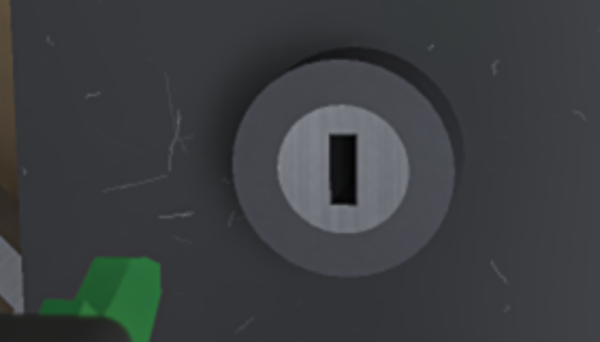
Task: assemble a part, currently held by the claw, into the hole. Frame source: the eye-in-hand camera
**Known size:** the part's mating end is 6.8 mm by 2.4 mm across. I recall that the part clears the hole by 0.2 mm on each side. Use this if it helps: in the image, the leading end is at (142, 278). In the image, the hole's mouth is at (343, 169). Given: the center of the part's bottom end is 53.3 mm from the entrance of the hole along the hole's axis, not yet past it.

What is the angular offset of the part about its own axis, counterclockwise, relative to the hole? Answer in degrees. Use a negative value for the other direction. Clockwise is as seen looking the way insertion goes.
0

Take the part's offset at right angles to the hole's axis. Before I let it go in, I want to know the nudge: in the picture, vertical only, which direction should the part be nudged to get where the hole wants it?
Down
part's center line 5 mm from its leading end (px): (120, 300)
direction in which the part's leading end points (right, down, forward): [0.03, -0.19, 0.98]
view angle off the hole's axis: 17°
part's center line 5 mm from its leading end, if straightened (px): (120, 300)
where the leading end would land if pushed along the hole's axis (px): (305, 120)
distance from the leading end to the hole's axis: 6.0 mm
